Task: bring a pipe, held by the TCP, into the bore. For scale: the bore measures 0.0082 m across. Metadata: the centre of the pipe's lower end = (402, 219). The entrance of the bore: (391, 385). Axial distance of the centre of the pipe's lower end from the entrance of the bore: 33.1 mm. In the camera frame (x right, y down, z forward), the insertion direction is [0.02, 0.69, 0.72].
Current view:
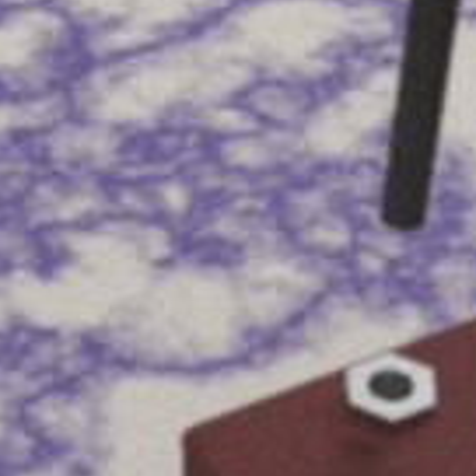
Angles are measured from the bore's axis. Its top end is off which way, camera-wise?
Away from the camera.
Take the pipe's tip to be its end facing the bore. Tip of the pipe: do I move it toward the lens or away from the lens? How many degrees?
Away from the lens, 10°
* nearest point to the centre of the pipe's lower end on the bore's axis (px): (408, 226)
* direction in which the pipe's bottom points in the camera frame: [-0.04, 0.80, 0.60]
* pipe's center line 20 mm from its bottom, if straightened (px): (414, 105)
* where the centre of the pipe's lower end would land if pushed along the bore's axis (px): (385, 378)
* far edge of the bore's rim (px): (392, 369)
